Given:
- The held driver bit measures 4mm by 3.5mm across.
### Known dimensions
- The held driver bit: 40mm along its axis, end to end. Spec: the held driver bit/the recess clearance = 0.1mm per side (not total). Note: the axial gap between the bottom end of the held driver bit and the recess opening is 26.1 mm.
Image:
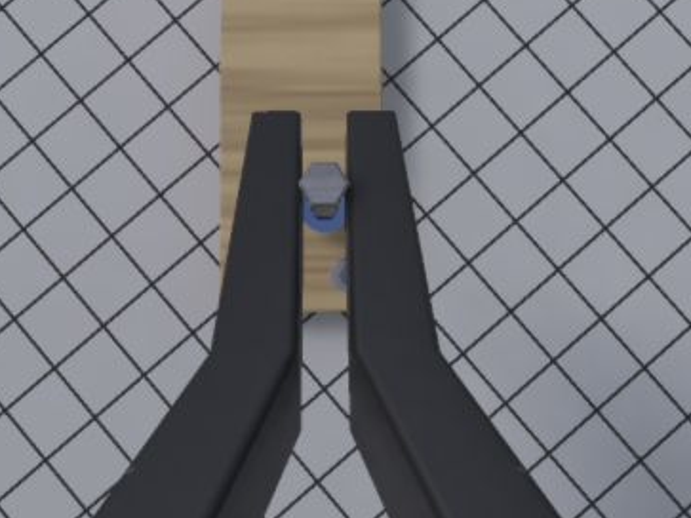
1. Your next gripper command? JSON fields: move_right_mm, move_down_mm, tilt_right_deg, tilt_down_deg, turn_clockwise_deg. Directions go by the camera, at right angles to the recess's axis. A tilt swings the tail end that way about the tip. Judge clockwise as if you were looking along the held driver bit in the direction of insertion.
{"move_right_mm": 0.0, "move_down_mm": 0.0, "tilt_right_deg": 0, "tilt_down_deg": 0, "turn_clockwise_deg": 0}
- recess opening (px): (324, 207)
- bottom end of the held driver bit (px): (324, 201)
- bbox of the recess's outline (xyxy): [310, 194, 337, 220]
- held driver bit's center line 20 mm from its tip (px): (324, 194)
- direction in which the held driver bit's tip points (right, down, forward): [0.01, 0.09, 1.00]
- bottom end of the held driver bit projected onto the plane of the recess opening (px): (324, 207)
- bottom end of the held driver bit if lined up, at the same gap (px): (324, 201)
